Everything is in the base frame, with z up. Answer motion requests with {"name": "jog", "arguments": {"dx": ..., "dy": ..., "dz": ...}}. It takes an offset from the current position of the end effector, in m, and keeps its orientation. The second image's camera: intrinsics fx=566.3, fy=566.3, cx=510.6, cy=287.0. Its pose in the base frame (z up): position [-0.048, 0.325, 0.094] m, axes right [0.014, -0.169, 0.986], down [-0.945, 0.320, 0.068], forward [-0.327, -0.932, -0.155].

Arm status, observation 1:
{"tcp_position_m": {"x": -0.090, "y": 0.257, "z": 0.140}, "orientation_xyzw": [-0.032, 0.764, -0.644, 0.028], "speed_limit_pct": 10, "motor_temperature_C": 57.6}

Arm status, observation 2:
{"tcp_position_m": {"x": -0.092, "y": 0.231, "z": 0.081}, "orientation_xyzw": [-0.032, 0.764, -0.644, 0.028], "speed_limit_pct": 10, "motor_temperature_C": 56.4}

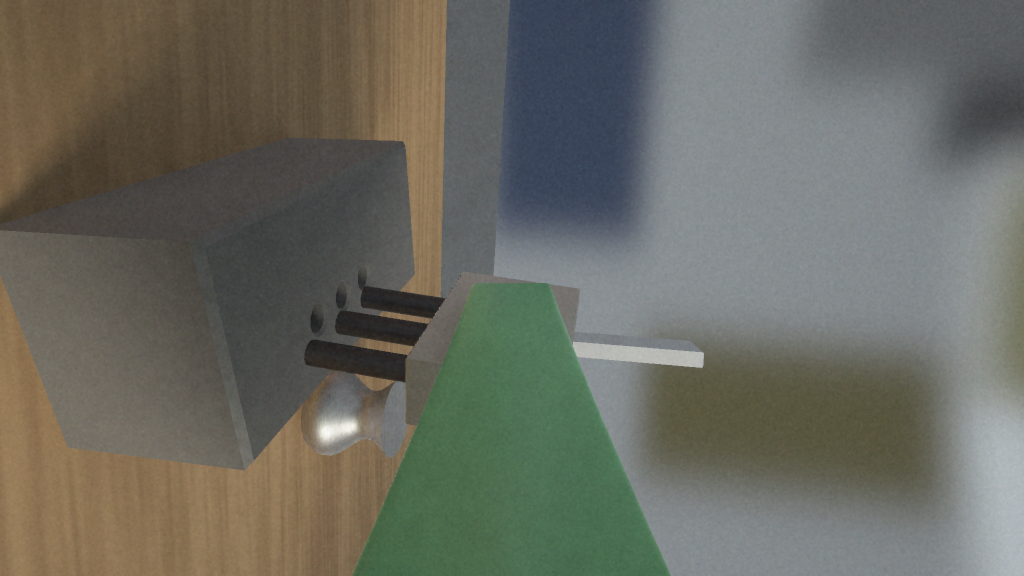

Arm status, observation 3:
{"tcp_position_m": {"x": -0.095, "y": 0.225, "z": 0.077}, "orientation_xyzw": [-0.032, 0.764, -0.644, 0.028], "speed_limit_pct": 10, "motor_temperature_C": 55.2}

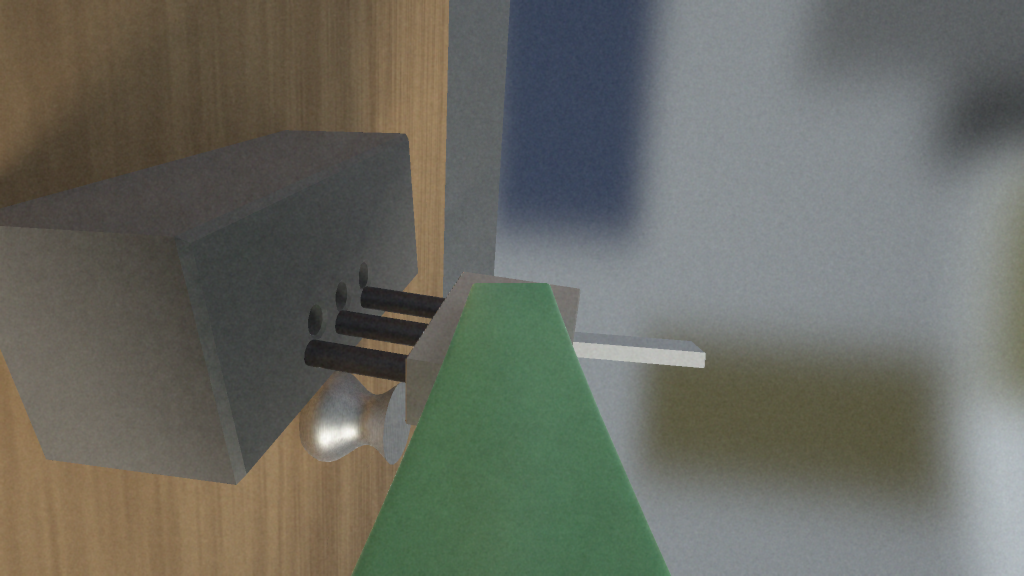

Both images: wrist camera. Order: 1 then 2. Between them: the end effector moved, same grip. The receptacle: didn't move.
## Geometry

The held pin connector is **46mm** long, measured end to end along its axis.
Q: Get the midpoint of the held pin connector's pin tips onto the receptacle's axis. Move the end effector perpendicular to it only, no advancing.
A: {"name": "jog", "arguments": {"dx": 0.000, "dy": -0.013, "dz": 0.000}}
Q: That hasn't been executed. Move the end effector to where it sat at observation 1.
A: {"name": "jog", "arguments": {"dx": 0.005, "dy": 0.032, "dz": 0.063}}
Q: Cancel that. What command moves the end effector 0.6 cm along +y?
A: {"name": "jog", "arguments": {"dx": 0.000, "dy": 0.006, "dz": 0.000}}
